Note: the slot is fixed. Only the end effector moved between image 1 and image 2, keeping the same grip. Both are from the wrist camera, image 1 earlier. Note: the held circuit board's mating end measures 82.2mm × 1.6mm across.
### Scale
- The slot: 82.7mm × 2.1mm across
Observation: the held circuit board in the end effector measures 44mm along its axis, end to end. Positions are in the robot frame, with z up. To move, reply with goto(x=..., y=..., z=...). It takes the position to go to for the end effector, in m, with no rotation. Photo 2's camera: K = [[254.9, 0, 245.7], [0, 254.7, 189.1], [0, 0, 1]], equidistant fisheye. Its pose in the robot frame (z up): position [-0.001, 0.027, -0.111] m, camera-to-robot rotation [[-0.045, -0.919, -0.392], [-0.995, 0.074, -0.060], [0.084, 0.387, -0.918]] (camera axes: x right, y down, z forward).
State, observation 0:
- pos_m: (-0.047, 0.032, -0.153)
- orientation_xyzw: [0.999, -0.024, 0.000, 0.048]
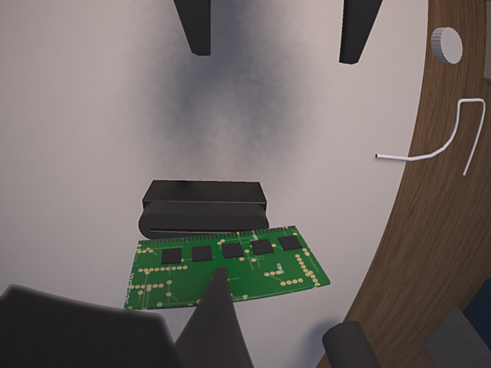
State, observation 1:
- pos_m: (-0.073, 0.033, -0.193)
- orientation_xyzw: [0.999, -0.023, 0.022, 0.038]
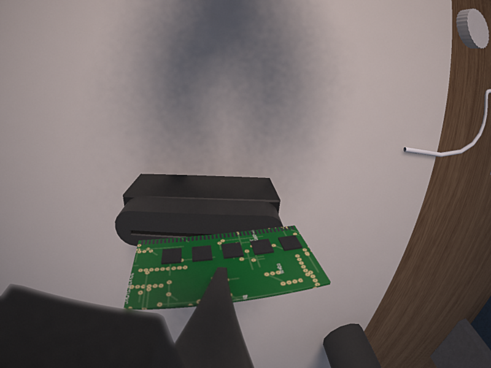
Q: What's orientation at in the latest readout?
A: [0.999, -0.023, 0.022, 0.038]

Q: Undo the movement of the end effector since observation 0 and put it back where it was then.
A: goto(x=-0.047, y=0.032, z=-0.153)

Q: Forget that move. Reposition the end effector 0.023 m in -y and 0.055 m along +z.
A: goto(x=-0.073, y=0.010, z=-0.138)

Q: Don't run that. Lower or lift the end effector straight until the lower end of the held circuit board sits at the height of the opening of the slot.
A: goto(x=-0.073, y=0.033, z=-0.208)
